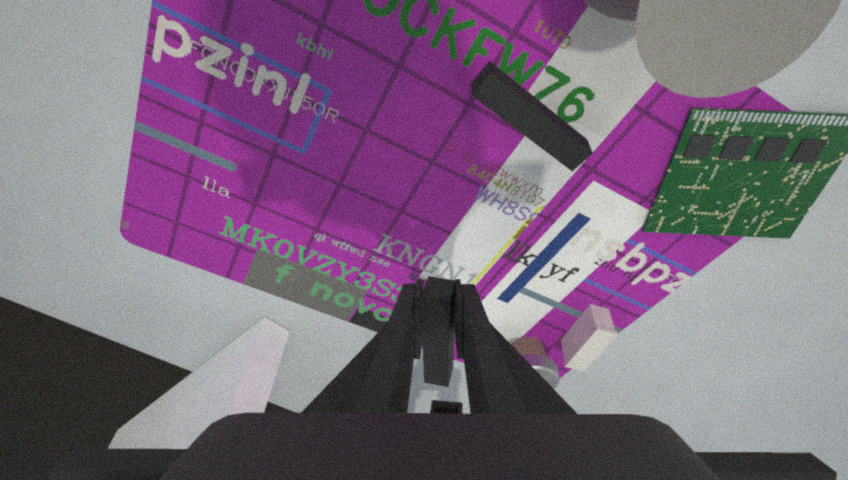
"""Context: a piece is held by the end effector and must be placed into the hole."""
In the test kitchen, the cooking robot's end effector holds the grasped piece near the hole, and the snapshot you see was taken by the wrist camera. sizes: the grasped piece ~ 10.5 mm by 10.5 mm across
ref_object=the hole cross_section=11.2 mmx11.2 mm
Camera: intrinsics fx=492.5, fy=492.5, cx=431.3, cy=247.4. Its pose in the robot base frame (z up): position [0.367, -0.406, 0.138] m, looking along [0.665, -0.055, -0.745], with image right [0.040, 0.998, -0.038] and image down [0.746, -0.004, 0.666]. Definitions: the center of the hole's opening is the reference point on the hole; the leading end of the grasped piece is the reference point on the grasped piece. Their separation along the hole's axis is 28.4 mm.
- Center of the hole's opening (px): [445, 414]
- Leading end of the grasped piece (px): [438, 375]
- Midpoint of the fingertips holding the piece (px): [438, 305]
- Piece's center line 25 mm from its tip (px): [438, 336]
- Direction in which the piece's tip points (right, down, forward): [0.01, 0.78, 0.63]
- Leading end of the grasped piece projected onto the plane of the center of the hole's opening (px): [440, 414]
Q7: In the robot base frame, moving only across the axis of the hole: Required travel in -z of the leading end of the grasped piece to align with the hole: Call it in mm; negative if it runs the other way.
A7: +0.3
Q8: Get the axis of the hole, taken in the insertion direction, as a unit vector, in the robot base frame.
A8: [1.00, 0.00, 0.08]
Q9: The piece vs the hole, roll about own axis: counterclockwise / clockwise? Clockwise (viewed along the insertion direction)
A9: Clockwise
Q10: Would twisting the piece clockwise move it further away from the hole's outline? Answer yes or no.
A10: Yes
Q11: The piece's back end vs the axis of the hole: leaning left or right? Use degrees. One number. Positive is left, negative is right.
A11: -2
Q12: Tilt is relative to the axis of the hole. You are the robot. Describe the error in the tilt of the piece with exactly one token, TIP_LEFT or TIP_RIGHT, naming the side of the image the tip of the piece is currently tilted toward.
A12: TIP_LEFT
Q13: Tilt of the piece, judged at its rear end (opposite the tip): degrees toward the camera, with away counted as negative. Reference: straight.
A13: 2°
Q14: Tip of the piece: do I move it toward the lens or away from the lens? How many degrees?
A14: Toward the lens, 2°
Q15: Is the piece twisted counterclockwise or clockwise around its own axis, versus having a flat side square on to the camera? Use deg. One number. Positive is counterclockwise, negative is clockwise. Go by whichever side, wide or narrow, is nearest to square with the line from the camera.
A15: -13
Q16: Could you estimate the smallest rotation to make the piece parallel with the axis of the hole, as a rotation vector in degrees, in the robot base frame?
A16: [0, -2, 2]
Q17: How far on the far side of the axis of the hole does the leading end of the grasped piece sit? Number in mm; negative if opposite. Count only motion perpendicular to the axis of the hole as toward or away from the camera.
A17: -0.2
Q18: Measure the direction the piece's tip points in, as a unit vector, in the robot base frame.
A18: [1.00, -0.03, 0.05]
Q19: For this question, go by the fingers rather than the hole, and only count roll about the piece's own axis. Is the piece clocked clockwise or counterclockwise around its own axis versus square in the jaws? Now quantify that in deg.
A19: 13° clockwise
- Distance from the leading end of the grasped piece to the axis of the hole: 2.3 mm
